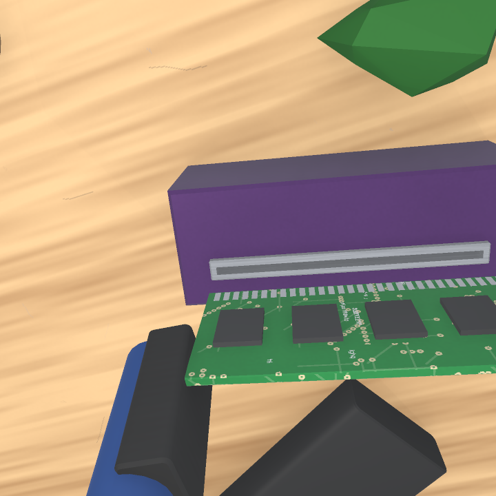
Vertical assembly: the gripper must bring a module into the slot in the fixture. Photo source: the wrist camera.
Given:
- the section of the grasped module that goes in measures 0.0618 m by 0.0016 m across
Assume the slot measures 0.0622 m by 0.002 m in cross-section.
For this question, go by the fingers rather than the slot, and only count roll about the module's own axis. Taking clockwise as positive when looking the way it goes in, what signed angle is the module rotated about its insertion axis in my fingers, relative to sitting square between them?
7°
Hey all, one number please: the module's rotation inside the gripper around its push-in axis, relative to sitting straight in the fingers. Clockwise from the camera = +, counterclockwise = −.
7°
